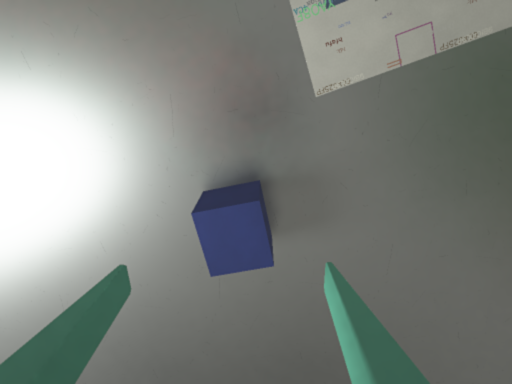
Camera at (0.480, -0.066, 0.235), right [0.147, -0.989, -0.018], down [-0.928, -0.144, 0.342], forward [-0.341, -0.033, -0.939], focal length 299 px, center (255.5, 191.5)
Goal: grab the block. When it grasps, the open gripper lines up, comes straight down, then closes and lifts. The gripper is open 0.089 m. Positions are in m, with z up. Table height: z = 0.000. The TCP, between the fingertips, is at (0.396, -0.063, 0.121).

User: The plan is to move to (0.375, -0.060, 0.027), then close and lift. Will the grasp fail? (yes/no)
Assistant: no

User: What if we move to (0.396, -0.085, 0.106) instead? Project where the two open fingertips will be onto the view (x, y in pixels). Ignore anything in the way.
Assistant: (184, 265) and (362, 263)

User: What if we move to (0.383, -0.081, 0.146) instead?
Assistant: (148, 348) and (376, 347)

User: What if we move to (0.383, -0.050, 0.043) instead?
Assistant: (156, 223) and (280, 221)

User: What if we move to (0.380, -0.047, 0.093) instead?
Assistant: (120, 266) and (279, 264)

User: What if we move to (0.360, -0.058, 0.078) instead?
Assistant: (148, 282) and (289, 281)

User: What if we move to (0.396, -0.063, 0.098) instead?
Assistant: (147, 250) and (316, 248)

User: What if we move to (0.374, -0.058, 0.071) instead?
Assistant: (152, 257) and (292, 255)

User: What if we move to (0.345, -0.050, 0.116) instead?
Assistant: (108, 347) and (277, 346)
